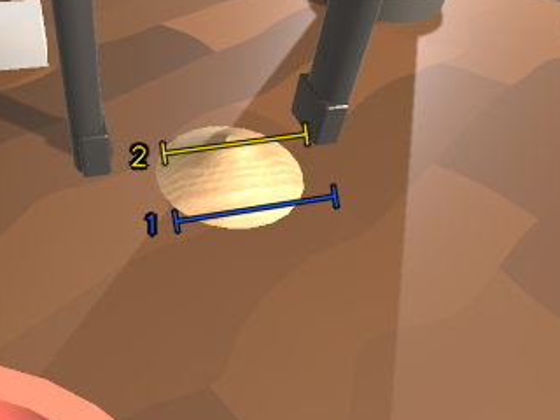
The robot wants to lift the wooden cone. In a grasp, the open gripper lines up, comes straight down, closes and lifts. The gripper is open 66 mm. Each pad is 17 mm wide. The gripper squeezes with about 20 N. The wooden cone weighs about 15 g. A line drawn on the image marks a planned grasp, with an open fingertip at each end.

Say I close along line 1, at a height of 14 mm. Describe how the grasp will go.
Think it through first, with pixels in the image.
Open fingertips: [176, 221] and [334, 196]
Way in: clear.
Between the pads: nothing. They close 9 mm short of it.
Answer: The fingers miss it, and close on air.
